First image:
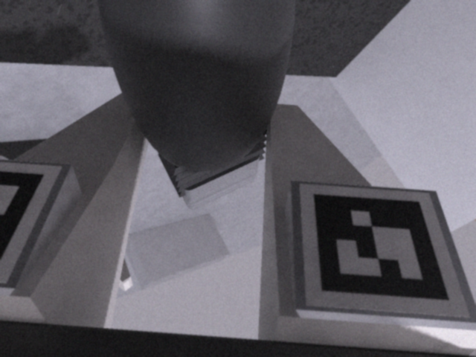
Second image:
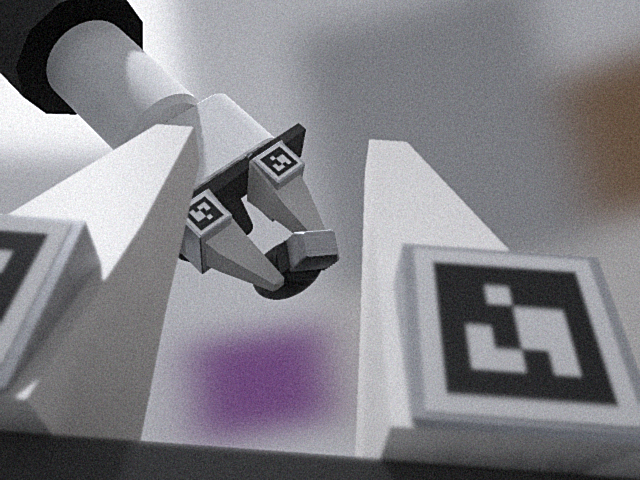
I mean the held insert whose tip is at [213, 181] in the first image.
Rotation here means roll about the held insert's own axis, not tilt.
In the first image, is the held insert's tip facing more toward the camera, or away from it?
away

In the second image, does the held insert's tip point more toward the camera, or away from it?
toward

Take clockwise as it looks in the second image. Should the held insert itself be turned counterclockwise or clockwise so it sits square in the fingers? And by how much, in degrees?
32° counterclockwise
